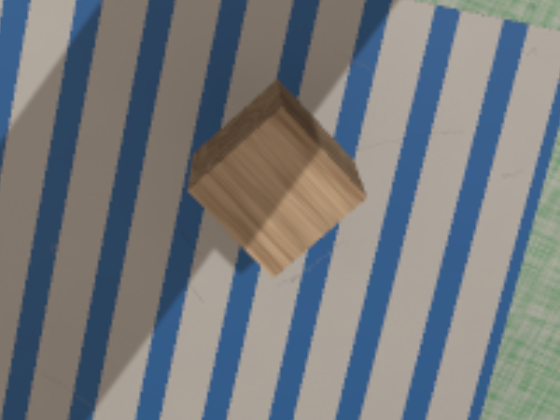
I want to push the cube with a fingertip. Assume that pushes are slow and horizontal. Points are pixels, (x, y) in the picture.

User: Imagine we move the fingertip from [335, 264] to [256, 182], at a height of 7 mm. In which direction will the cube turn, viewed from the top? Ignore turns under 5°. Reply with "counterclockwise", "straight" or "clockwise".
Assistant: clockwise
